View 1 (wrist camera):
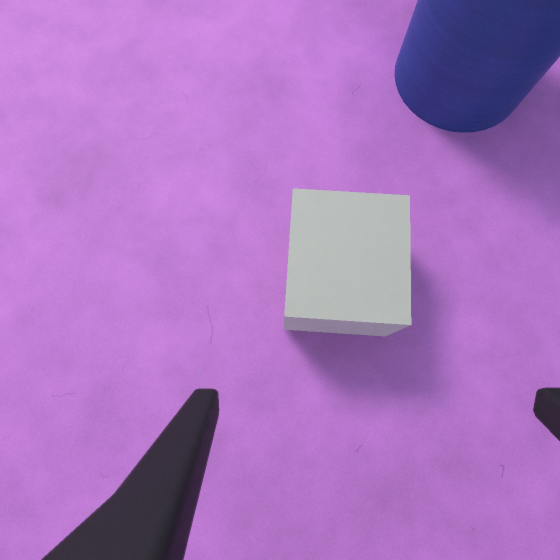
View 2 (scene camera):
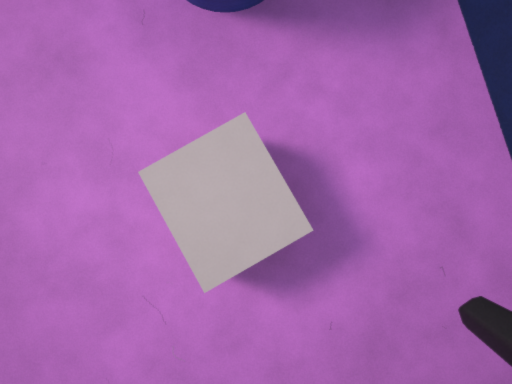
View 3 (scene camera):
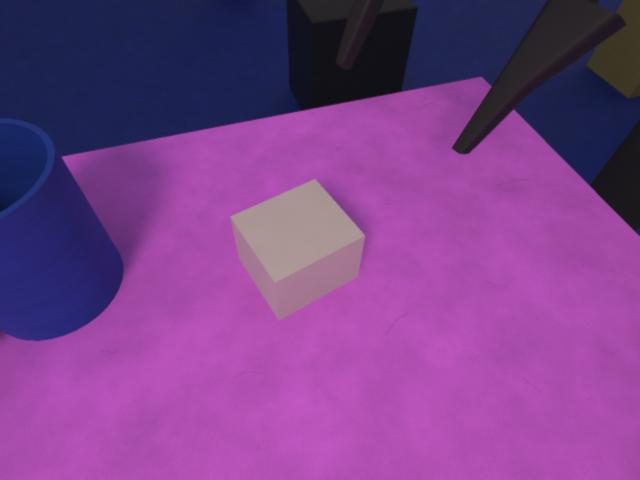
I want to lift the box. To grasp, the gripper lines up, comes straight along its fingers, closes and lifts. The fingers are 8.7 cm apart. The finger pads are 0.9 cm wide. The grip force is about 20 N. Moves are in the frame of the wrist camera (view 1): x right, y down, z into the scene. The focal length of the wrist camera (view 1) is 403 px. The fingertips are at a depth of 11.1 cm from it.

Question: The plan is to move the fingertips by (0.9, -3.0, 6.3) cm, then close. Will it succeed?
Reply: No

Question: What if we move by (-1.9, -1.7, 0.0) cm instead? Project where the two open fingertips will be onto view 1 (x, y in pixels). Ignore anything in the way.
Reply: (150, 341) and (465, 340)

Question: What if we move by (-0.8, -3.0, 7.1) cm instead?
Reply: (225, 287) and (418, 286)

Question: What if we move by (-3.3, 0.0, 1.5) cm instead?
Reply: (121, 387) and (398, 387)
